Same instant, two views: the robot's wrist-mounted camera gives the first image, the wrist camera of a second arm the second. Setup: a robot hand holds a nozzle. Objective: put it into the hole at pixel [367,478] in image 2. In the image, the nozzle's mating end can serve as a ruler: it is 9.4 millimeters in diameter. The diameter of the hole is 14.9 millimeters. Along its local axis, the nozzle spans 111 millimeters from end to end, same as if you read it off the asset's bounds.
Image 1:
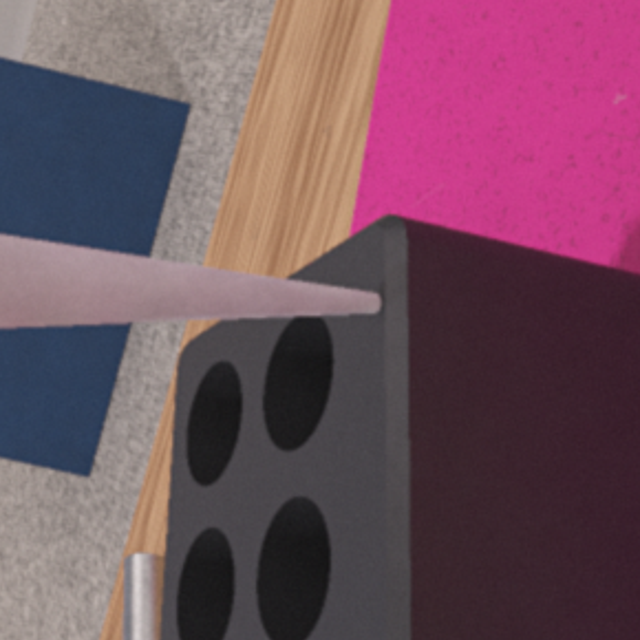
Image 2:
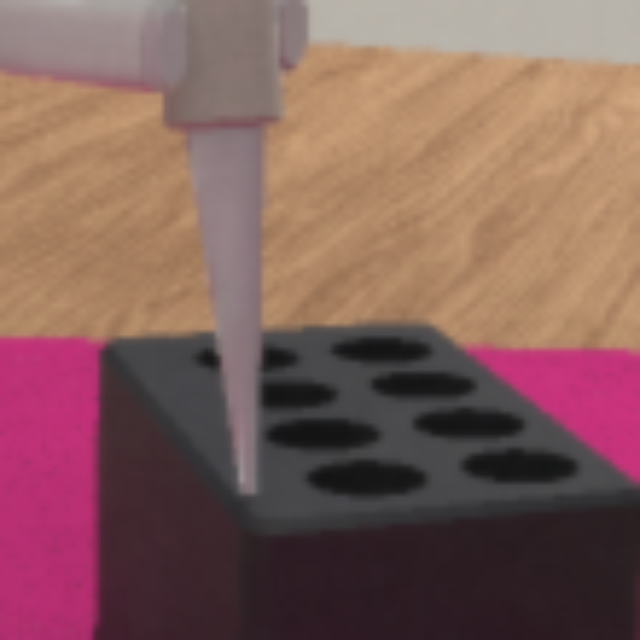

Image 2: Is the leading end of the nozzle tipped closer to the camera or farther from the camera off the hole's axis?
closer
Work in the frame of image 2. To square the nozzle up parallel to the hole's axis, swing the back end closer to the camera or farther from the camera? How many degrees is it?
closer, 10.0°
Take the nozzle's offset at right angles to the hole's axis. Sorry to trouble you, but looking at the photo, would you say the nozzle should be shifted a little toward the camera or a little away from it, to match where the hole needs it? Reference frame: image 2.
away
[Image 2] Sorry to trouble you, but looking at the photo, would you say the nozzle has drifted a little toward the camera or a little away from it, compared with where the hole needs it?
toward
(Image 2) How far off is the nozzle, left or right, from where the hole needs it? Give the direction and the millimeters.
13.9 mm left
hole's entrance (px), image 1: (296, 380)
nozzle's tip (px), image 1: (374, 303)
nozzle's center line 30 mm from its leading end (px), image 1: (81, 286)
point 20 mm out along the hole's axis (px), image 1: (115, 338)
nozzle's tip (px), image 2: (249, 494)
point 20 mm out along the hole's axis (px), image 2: (372, 318)
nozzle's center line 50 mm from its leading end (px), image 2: (221, 73)
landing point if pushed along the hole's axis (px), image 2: (249, 497)
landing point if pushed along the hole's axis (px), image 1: (377, 303)
